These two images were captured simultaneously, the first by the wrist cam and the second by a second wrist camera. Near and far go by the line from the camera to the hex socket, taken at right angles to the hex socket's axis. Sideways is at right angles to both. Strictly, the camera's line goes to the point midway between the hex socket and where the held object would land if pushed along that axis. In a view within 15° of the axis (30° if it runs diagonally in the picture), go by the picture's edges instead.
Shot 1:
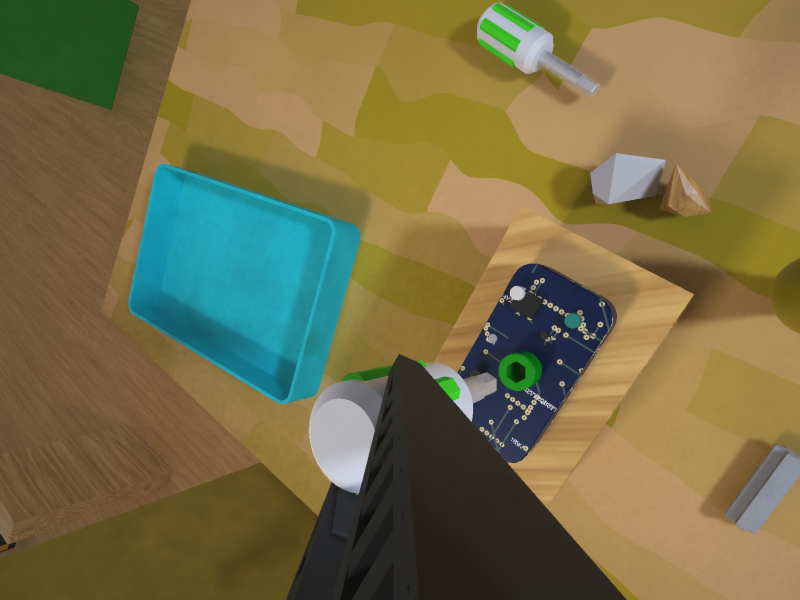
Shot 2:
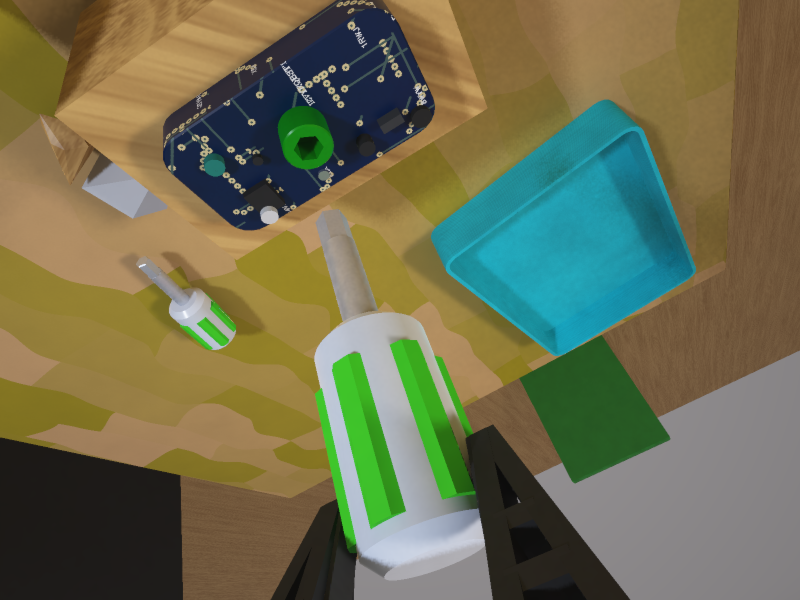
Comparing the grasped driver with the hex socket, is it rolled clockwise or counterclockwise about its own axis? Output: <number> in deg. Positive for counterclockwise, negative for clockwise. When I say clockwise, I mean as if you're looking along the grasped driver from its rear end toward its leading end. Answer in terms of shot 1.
0.0
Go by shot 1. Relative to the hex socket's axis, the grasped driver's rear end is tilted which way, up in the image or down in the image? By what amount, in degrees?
0.0°
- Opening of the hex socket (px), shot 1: [516, 372]
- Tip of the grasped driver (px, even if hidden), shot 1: [487, 383]
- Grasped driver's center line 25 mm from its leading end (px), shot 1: [455, 396]
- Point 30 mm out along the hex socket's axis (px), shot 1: [487, 383]
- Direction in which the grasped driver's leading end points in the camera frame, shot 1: [0.51, 0.00, 0.86]
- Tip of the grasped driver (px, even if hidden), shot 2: [330, 219]
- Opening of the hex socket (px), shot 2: [308, 148]
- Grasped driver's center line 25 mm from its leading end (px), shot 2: [354, 296]
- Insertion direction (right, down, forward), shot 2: [-0.28, -0.75, 0.60]
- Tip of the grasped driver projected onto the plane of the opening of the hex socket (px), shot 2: [308, 148]
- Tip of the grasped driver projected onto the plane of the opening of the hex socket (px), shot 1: [516, 372]
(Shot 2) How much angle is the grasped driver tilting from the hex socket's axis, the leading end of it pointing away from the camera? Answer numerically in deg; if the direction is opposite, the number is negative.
0.0
